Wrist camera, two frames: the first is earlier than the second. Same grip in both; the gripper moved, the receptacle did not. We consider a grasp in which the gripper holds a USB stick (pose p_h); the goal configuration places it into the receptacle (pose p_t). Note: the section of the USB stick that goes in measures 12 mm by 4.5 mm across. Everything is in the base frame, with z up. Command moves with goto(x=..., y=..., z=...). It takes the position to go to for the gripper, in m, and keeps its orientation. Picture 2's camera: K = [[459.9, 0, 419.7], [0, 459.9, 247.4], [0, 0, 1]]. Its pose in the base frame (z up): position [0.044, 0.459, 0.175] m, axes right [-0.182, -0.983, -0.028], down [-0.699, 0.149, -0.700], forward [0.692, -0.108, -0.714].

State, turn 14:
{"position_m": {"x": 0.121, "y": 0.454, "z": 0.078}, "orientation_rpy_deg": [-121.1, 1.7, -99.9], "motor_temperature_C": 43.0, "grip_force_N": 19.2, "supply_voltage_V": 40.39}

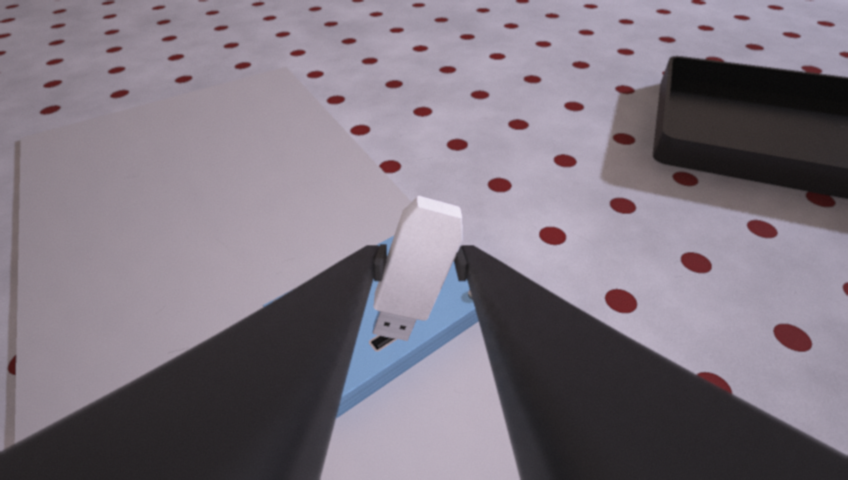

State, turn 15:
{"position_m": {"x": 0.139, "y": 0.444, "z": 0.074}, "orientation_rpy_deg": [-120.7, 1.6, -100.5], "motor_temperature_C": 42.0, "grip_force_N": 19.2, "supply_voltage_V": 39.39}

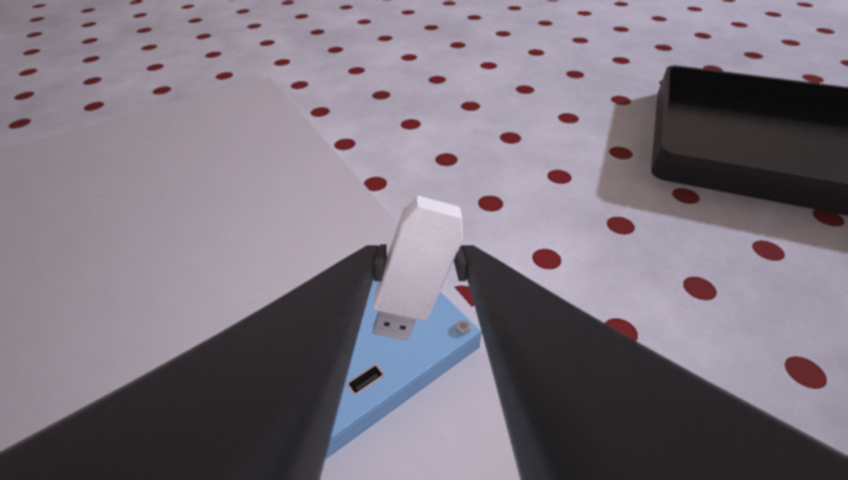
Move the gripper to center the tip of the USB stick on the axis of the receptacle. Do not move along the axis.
goto(x=0.143, y=0.456, z=0.074)
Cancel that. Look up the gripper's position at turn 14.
{"x": 0.121, "y": 0.454, "z": 0.078}
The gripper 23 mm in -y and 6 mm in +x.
goto(x=0.145, y=0.421, z=0.074)
